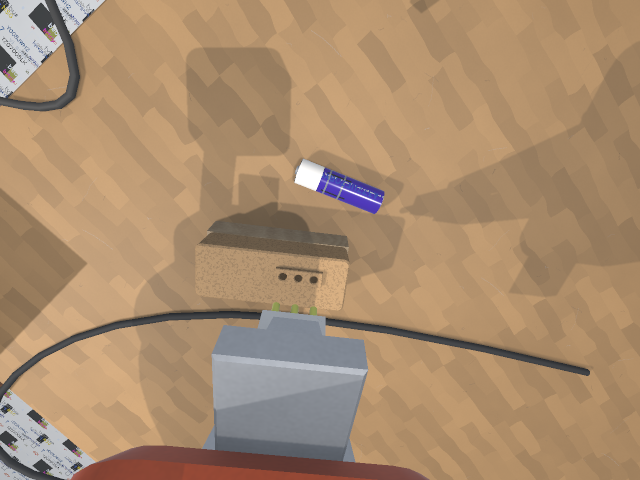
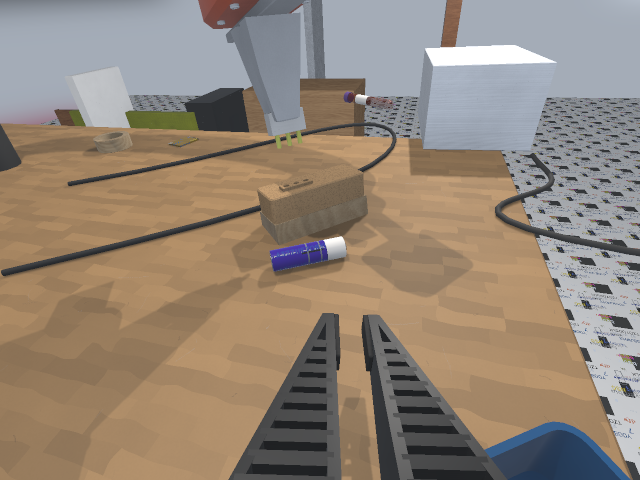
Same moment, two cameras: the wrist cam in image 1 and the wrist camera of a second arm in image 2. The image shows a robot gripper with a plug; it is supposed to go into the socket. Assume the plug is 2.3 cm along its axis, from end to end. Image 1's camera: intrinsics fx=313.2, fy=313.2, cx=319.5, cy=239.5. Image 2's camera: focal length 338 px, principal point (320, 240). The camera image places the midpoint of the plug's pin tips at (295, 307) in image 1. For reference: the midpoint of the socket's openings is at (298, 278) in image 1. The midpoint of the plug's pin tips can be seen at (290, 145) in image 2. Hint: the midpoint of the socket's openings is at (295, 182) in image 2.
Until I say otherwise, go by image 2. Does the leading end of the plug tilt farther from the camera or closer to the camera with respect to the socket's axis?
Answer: closer
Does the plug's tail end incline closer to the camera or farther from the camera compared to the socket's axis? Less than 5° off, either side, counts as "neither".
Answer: farther
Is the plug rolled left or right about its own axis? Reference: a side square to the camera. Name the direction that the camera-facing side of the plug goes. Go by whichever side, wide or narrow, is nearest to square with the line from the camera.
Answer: right
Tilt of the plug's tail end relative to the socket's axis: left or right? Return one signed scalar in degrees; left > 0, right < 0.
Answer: 3
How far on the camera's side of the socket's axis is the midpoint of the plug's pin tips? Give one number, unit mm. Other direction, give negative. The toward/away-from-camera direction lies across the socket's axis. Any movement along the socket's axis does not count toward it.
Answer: 0.2
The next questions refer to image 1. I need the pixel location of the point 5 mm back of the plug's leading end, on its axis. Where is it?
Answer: (294, 314)
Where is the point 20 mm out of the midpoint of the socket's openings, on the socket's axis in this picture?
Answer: (295, 298)
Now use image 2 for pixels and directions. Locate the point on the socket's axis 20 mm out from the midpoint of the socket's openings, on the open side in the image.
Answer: (292, 156)
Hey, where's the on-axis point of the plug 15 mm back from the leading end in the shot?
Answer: (285, 123)
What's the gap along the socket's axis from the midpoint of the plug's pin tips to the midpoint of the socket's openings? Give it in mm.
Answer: 27.6 mm
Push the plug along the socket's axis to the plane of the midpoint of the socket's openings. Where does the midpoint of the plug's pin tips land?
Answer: (295, 182)
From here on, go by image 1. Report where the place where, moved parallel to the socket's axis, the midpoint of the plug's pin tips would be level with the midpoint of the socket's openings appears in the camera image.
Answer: (299, 278)
